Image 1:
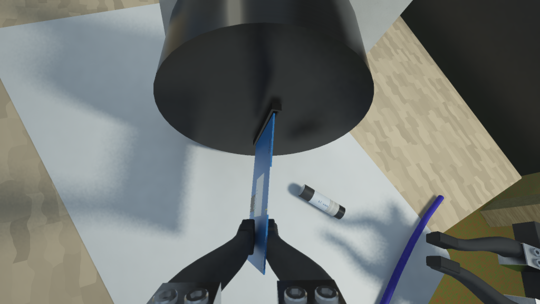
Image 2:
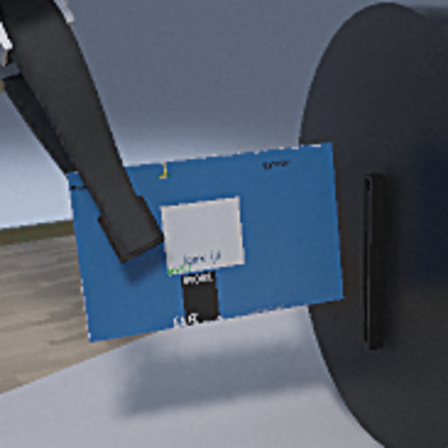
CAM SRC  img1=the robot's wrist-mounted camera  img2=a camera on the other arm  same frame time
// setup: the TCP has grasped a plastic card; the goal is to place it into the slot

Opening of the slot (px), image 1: x=265, y=131
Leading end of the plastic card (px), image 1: x=264, y=131
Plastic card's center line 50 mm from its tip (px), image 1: x=258, y=201
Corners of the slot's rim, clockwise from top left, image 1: x=273, y=111, x=278, y=112, x=259, y=145, x=255, y=145
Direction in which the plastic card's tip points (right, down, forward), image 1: [0.06, -0.94, 0.34]
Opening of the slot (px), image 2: x=365, y=262
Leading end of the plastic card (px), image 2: x=337, y=221
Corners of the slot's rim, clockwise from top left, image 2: x=364, y=180, x=368, y=181, x=366, y=343, x=362, y=340
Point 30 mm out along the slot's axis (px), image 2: x=282, y=270
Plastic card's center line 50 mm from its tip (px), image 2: x=192, y=242
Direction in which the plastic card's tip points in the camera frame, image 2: [0.95, -0.13, 0.30]
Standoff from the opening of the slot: 8 mm
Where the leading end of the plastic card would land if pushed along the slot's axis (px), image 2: x=359, y=220
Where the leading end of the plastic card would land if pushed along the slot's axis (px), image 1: x=263, y=121

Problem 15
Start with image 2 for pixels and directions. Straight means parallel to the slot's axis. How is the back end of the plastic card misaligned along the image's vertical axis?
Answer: Tilted down

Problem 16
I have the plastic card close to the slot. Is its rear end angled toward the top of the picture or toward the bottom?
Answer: Bottom

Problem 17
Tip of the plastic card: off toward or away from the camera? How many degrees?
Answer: Toward, 4°

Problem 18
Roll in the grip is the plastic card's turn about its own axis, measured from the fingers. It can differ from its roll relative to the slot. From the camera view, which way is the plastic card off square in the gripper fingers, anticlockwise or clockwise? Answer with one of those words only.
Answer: clockwise

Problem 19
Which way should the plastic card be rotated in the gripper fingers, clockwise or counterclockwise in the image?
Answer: Counterclockwise

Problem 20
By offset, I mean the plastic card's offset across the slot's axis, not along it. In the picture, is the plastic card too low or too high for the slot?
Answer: It's too high in the picture.

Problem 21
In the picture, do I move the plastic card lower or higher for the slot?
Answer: Move it lower in the picture.

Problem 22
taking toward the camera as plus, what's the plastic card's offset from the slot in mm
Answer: -1 mm

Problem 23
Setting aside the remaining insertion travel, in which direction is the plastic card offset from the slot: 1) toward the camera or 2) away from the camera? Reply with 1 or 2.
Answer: 2

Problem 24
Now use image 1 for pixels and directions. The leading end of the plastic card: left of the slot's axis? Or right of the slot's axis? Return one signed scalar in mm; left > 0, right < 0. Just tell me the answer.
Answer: 1
